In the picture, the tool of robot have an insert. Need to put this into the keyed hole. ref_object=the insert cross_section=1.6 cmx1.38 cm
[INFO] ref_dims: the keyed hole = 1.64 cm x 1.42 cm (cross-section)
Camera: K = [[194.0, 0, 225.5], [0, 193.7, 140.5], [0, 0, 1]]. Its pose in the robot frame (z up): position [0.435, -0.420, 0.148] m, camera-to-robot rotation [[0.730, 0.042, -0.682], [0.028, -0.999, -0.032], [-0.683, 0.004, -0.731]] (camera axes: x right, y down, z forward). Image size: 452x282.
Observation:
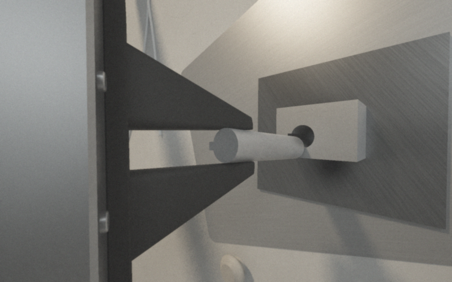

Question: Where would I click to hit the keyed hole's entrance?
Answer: [302, 136]
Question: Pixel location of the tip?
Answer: [292, 147]
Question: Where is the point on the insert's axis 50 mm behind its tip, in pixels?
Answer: [242, 145]
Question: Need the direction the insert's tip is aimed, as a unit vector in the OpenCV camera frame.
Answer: [0.69, 0.04, 0.72]
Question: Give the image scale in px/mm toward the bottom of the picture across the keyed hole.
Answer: 1.6
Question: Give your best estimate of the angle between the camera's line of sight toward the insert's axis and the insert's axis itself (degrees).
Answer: 25°
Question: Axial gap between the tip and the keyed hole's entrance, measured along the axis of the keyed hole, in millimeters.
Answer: 1 mm
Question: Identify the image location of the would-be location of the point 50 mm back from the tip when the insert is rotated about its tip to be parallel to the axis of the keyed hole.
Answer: [243, 150]
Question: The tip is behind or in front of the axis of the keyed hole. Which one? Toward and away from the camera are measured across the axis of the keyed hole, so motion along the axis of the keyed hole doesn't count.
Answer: behind
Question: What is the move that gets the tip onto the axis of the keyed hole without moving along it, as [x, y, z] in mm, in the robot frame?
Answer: [4.9, 7.0, 0.0]
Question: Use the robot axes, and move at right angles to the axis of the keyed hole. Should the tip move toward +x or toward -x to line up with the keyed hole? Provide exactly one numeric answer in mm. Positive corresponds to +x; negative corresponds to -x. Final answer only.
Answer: 5
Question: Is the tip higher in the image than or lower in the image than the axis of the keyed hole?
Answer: lower
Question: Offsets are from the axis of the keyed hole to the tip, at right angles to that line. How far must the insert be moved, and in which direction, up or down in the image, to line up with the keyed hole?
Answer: 7 mm up
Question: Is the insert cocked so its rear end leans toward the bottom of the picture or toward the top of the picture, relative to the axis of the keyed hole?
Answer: up
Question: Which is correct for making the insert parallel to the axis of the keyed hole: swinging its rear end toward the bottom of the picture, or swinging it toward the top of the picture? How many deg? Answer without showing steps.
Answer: down, 2°
